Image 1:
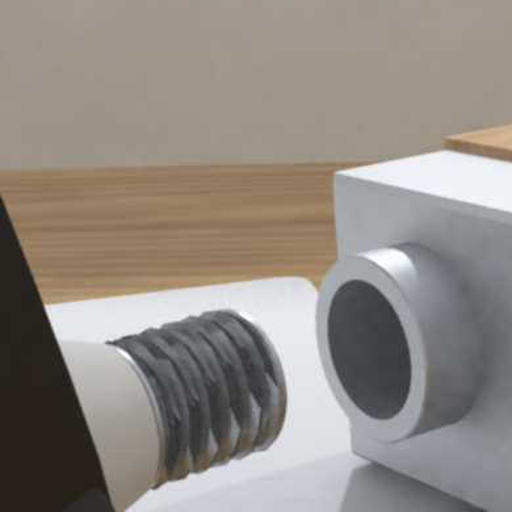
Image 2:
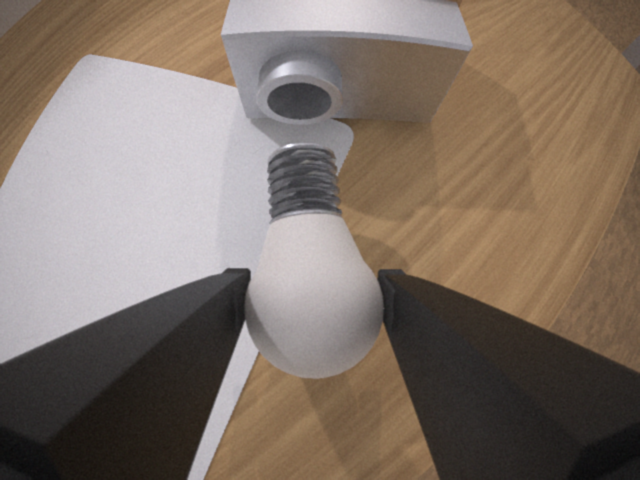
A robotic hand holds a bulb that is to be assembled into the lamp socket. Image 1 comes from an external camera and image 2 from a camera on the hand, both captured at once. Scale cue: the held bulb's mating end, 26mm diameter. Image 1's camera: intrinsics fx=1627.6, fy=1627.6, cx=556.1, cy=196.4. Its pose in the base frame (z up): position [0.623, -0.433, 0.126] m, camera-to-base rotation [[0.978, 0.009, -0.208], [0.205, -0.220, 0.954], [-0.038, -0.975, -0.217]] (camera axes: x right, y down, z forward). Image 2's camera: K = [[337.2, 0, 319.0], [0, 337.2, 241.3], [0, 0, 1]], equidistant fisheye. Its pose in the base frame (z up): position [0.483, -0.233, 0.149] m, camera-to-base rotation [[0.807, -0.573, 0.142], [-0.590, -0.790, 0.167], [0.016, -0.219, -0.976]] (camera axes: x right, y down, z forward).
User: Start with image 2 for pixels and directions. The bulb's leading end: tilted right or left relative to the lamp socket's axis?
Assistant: left

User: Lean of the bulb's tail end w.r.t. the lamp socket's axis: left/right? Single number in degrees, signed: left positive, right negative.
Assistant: -5

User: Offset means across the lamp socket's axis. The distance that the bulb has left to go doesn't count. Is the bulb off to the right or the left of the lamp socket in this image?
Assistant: The right

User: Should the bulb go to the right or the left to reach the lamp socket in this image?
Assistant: The left

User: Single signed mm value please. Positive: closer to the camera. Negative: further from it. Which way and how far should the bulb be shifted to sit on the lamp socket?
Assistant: -1.9

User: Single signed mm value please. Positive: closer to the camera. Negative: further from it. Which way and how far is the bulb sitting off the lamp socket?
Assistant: 1.9

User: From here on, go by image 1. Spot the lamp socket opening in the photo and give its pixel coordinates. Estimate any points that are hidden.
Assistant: (368, 350)

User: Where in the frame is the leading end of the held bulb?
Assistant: (244, 378)

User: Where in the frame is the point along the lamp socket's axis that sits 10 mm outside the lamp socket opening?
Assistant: (322, 363)

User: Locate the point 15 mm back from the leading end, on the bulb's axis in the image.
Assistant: (170, 402)

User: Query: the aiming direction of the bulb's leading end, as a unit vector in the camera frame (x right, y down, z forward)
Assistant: [0.68, -0.19, 0.71]

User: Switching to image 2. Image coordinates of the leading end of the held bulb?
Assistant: (301, 157)

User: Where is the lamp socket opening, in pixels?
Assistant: (299, 102)

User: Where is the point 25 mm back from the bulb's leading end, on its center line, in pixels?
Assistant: (306, 222)

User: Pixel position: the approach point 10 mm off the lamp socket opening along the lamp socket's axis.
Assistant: (298, 122)

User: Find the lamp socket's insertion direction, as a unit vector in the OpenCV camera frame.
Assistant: [0.00, -0.98, 0.22]

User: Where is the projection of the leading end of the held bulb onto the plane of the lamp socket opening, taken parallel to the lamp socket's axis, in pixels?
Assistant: (302, 99)

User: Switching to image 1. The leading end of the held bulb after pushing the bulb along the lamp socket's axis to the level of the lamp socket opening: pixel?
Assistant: (372, 342)
